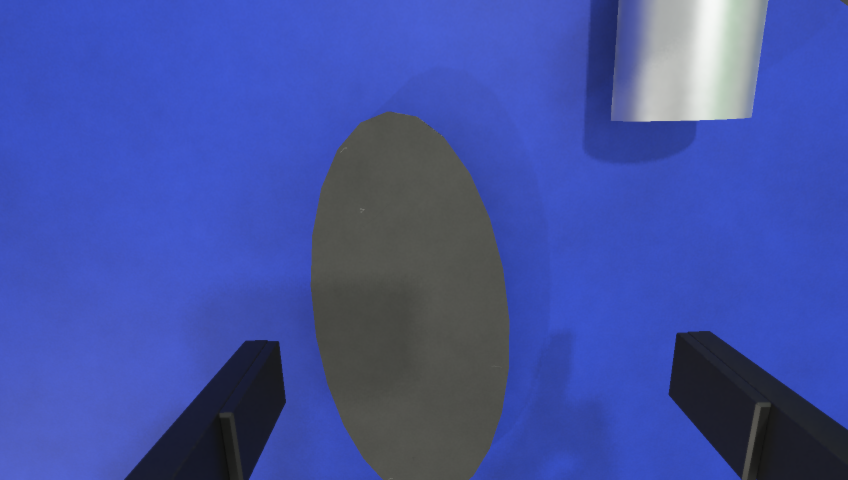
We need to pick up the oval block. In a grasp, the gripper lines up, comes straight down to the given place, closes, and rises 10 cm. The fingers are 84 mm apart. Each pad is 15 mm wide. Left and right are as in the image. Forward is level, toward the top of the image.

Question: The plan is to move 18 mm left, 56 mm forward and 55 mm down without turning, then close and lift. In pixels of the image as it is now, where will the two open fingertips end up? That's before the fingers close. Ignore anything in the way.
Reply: (260, 104) and (542, 97)

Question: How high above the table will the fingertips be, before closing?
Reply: 4 mm

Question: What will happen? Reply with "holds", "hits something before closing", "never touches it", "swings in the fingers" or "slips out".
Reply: slips out

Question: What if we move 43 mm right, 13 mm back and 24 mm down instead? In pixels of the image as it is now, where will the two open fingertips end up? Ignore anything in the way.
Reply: (470, 368) and (780, 362)

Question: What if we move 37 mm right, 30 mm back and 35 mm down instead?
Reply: (446, 397) and (722, 392)

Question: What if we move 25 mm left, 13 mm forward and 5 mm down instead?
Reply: (169, 305) and (552, 298)

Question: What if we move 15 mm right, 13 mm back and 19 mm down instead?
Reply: (363, 377) and (683, 370)

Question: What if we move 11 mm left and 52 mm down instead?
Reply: (296, 286) and (556, 280)
